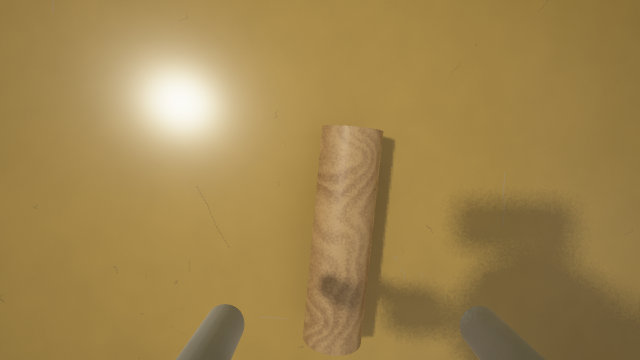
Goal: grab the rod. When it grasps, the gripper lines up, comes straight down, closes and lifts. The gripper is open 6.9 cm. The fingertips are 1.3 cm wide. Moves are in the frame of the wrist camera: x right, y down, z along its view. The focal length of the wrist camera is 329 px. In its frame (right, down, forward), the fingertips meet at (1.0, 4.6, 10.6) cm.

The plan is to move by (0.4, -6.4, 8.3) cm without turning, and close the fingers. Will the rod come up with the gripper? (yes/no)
yes

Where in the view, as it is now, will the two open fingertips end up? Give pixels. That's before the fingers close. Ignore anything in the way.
(285, 149) and (405, 150)

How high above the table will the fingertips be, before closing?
1.5 cm

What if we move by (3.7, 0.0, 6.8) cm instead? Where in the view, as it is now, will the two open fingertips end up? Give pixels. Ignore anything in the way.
(343, 266) and (473, 267)

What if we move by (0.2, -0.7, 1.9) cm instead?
(261, 283) and (442, 284)

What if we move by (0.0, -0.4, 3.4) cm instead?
(263, 278) and (425, 279)

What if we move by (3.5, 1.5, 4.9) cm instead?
(342, 308) and (488, 309)

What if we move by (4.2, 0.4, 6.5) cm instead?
(354, 276) and (487, 277)

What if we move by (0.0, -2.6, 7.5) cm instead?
(276, 216) and (401, 216)
